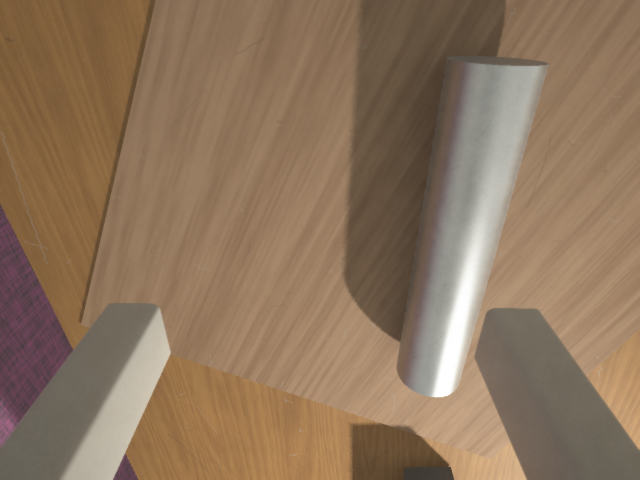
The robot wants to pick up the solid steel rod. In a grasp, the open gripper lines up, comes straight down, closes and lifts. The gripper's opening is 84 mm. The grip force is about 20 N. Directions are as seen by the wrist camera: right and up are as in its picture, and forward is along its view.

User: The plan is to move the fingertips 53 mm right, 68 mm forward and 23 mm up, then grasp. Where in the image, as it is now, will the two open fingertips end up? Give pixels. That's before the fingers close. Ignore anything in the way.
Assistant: (345, 241) and (537, 244)

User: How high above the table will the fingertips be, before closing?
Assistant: 10 mm

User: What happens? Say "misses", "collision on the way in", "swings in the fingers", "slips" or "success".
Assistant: success

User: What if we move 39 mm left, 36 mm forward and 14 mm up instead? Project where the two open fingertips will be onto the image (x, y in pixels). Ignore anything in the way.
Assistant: (97, 267) and (330, 270)
